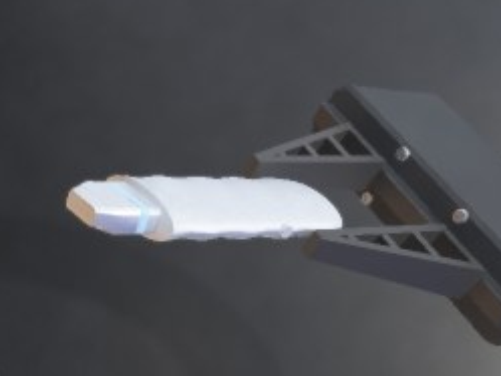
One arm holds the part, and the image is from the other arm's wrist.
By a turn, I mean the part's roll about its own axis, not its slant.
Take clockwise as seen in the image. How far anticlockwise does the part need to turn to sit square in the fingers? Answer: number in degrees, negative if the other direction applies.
-16
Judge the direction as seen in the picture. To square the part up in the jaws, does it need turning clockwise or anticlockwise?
clockwise
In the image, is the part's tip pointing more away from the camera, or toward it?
toward
